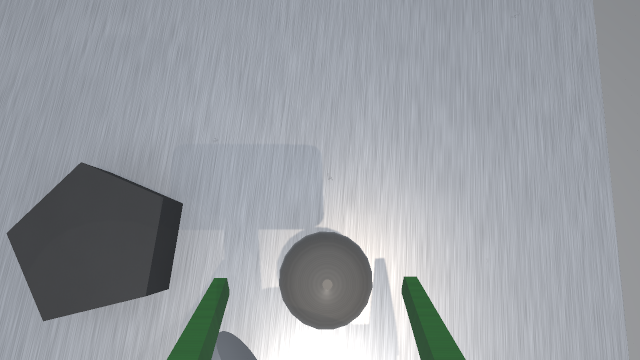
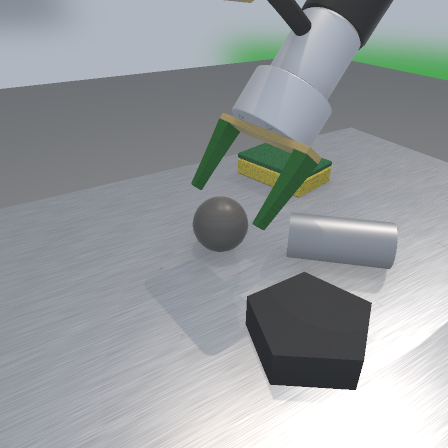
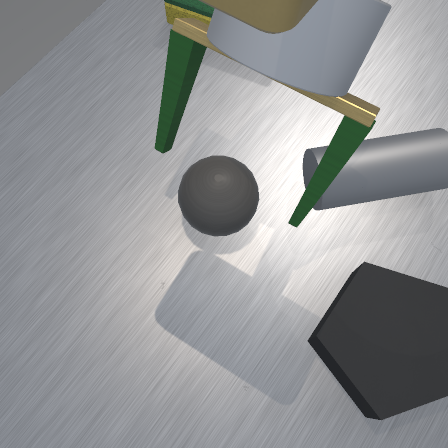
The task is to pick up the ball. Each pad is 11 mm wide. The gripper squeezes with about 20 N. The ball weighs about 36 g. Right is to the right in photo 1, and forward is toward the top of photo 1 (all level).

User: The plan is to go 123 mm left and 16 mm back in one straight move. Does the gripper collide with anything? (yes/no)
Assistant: yes
